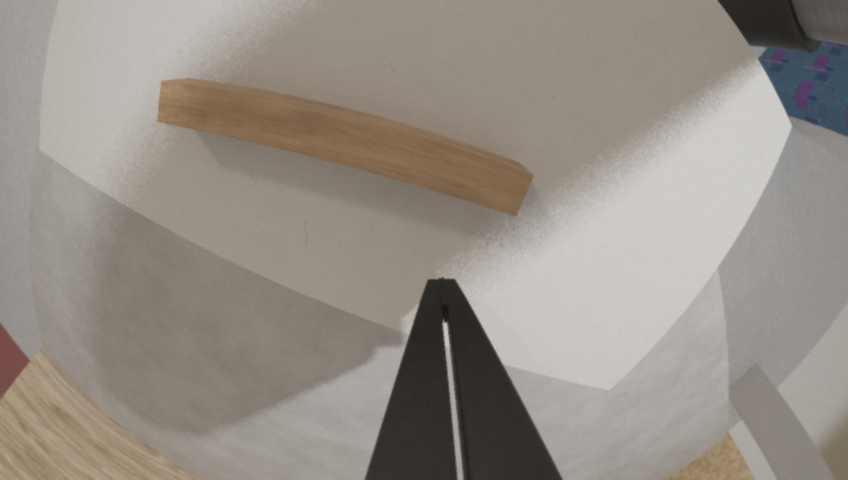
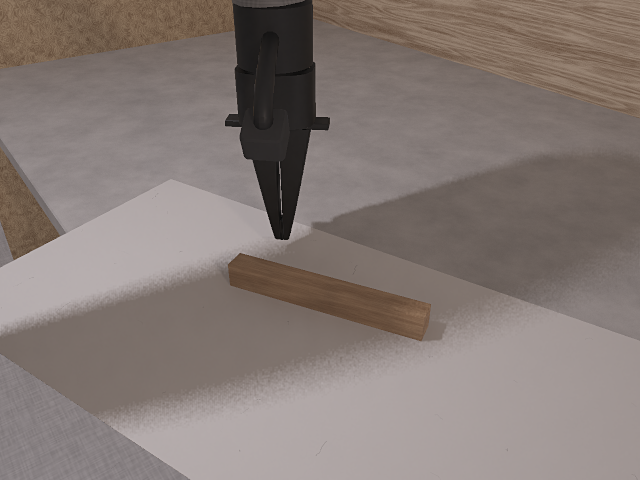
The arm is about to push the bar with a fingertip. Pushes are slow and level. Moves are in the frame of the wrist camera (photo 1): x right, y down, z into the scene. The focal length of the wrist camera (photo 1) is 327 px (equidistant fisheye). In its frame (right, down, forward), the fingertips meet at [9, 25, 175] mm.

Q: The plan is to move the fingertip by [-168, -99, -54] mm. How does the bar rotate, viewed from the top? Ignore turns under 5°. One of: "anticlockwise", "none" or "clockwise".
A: none

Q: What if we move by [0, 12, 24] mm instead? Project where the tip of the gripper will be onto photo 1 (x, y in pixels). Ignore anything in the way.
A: [439, 299]

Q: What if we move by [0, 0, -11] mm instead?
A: [442, 289]
